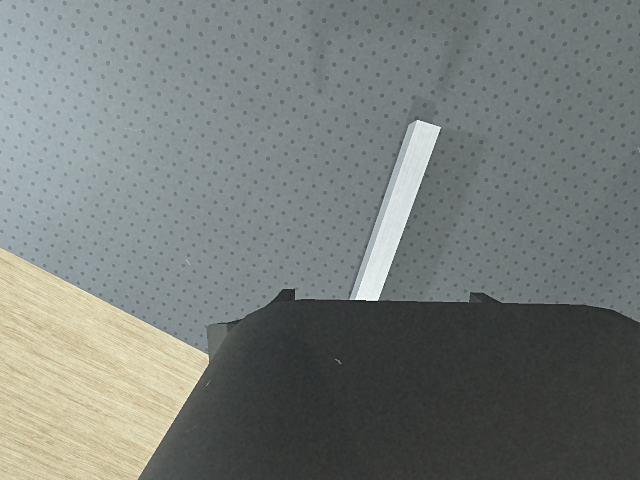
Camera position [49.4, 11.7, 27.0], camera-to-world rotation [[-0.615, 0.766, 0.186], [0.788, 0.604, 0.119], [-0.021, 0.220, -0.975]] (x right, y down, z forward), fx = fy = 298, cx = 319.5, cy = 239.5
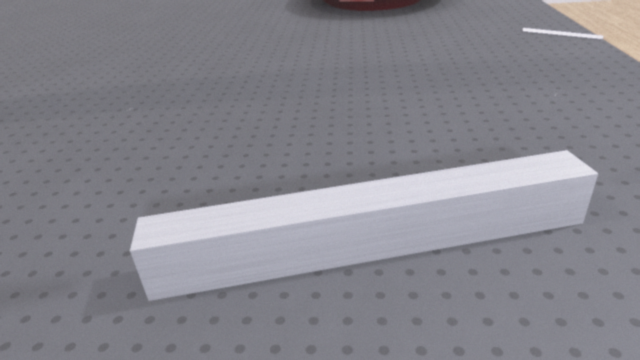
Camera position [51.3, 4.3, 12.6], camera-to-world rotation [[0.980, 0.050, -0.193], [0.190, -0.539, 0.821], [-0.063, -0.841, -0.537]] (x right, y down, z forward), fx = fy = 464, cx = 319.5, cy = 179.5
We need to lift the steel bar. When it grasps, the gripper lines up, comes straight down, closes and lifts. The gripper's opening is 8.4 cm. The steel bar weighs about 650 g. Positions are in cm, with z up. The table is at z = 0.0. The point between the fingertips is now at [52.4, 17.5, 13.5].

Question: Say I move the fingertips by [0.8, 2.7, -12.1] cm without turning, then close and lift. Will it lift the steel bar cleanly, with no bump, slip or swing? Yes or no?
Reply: No

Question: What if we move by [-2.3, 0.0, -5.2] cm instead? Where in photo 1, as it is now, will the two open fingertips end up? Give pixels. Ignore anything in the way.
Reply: [325, 237] and [457, 239]

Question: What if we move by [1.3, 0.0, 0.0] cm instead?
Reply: [279, 316] and [450, 319]
